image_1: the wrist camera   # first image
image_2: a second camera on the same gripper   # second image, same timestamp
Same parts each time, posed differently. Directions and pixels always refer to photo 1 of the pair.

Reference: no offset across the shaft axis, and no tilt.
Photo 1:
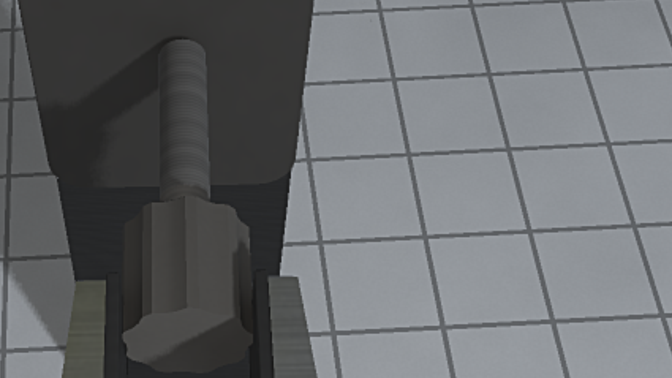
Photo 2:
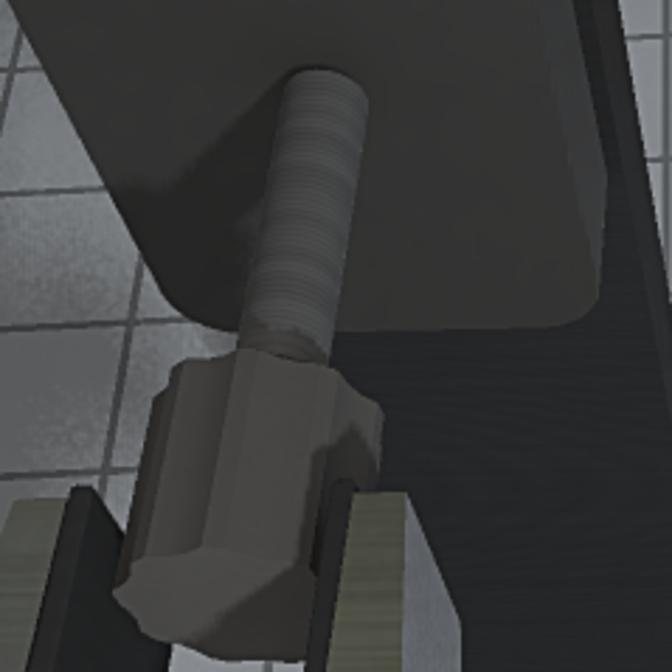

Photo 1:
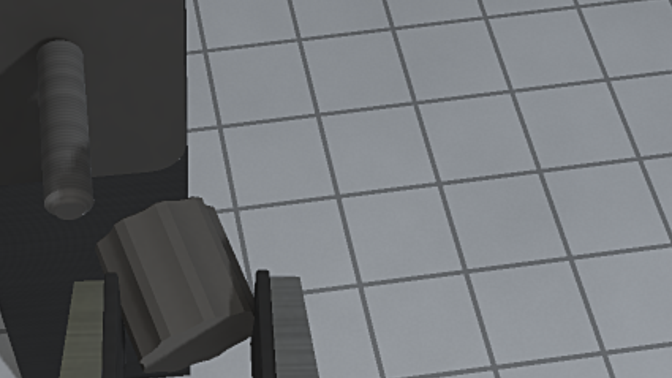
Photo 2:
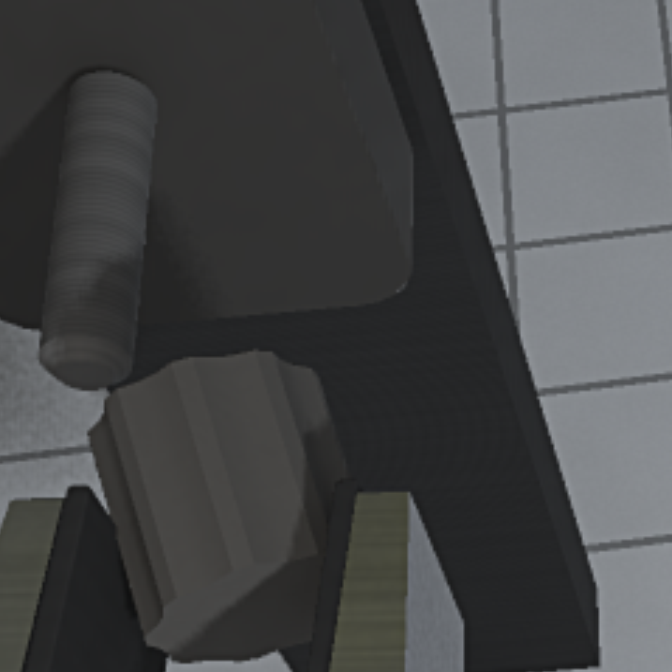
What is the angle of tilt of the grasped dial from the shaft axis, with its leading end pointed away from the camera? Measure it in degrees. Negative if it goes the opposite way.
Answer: -8

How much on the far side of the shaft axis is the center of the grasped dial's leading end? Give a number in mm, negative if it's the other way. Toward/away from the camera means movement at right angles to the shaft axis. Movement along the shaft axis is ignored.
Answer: -4

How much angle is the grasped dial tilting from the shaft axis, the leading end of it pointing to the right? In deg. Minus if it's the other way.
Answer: -16

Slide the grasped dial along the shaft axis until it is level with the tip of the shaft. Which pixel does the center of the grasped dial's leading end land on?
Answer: (149, 186)

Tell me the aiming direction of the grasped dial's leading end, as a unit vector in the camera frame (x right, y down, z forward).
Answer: [-0.36, -0.88, 0.31]

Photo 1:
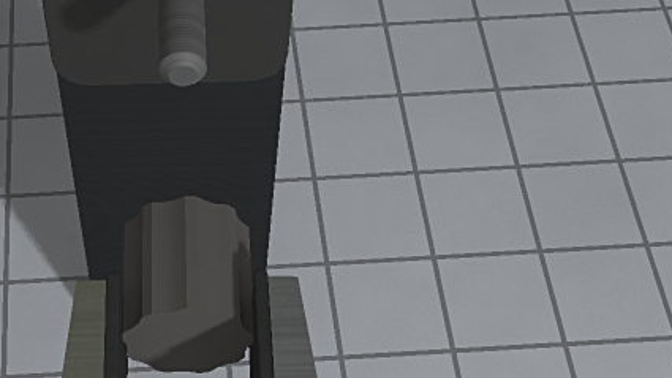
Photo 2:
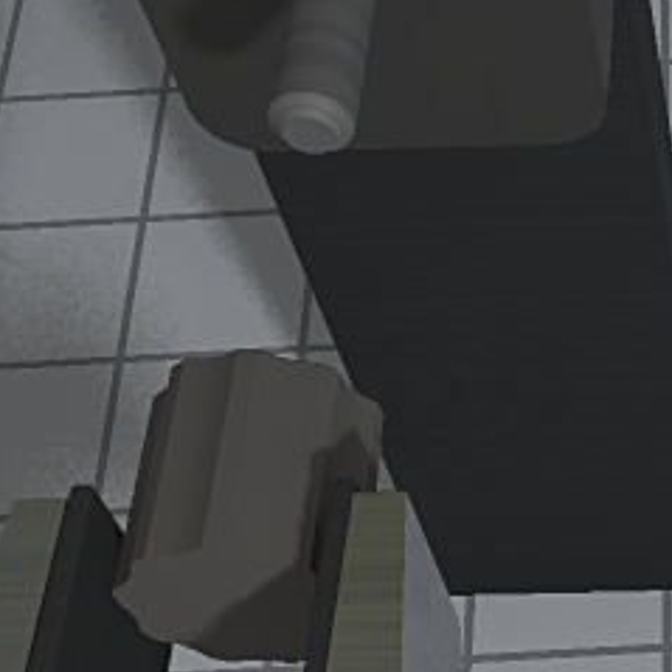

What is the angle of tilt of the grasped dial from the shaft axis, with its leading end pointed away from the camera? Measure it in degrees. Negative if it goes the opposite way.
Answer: 0

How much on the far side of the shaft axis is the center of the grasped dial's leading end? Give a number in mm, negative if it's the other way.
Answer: 2

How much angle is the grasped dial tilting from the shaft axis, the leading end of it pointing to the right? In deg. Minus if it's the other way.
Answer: 0

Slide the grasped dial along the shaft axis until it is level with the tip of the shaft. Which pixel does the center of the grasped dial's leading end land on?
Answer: (181, 88)

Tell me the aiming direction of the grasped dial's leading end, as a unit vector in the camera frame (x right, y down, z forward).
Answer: [-0.01, -0.87, 0.50]

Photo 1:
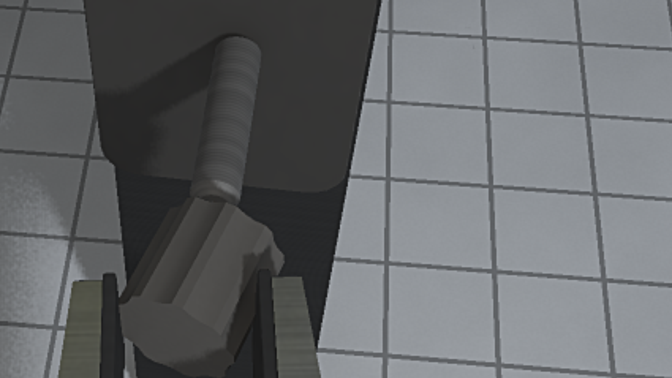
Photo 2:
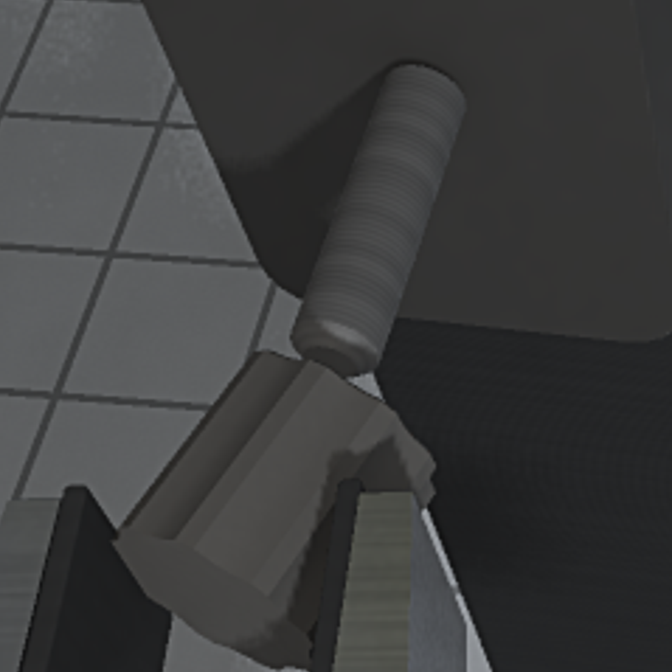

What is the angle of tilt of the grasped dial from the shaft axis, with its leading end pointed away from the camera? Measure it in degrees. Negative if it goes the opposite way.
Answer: -1

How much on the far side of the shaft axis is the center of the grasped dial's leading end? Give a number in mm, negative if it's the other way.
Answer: 0

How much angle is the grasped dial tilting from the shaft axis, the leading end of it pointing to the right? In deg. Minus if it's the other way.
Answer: 16

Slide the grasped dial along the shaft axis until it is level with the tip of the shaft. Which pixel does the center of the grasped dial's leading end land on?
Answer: (230, 208)

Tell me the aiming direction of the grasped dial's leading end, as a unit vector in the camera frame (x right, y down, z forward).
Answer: [0.42, -0.79, 0.45]

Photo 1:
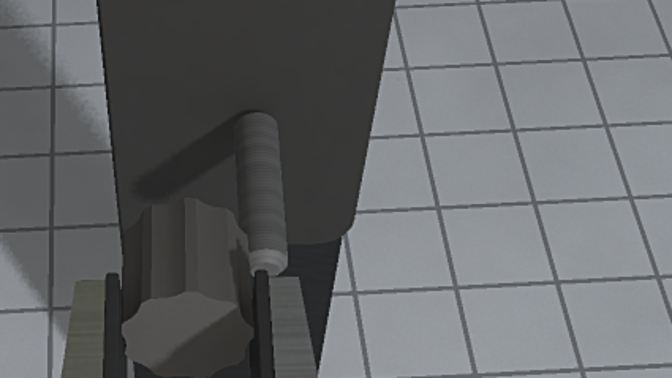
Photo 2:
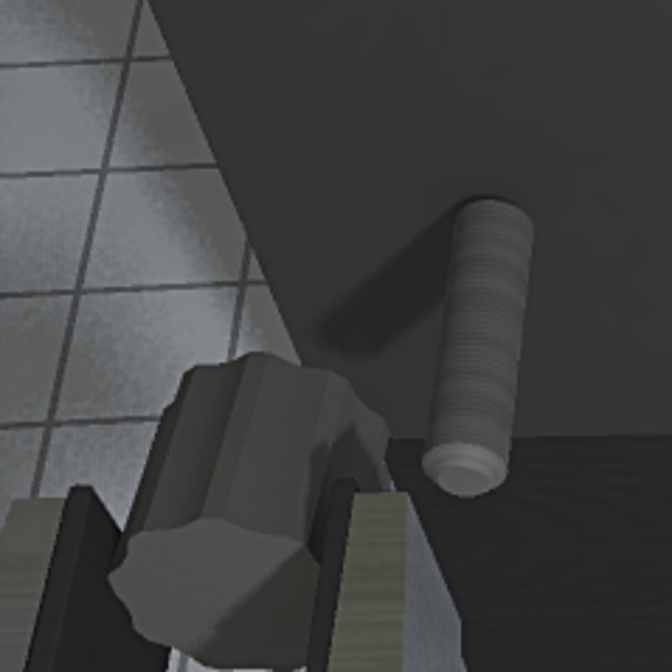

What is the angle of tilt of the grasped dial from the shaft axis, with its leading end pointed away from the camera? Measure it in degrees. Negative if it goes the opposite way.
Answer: 9

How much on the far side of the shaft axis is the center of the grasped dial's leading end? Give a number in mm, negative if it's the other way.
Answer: -11

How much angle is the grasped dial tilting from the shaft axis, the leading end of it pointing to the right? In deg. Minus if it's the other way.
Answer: 0

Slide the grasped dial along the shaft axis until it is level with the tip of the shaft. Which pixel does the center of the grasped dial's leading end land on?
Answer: (185, 224)

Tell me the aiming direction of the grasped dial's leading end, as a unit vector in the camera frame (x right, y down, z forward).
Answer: [0.00, -0.75, 0.66]

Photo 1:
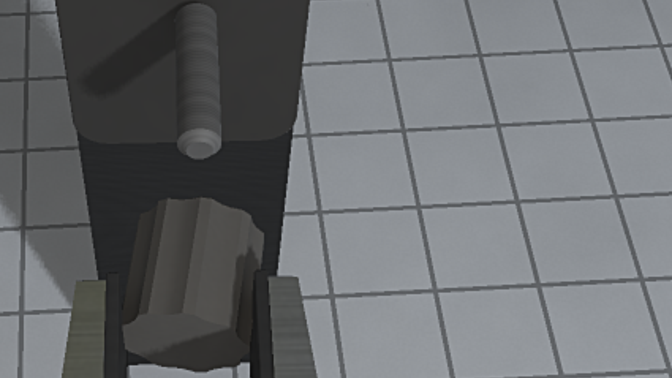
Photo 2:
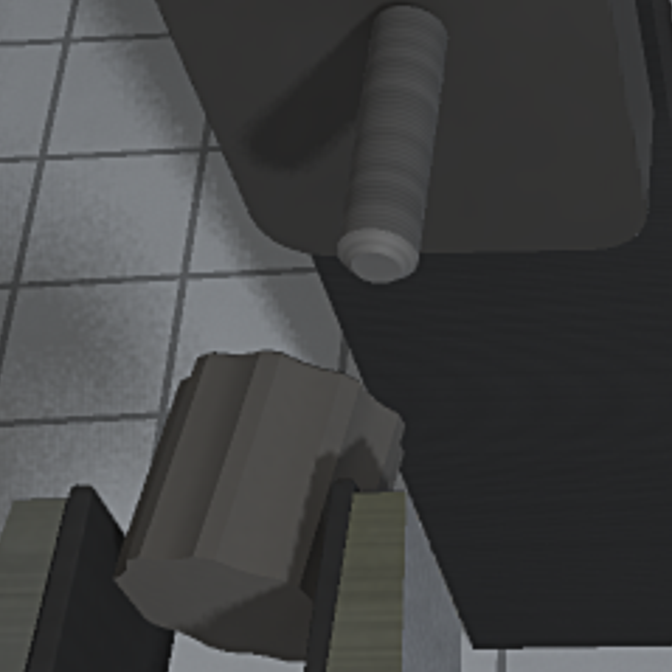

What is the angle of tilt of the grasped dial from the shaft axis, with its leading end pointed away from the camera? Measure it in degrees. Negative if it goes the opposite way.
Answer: -4

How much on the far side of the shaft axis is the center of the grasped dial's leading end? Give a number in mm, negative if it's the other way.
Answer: -12

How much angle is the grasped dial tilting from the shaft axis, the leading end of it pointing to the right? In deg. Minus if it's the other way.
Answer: 9

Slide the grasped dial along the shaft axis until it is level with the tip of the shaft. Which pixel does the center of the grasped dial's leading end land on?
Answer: (197, 96)

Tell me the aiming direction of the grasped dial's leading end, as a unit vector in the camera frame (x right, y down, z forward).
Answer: [0.14, -0.89, 0.44]
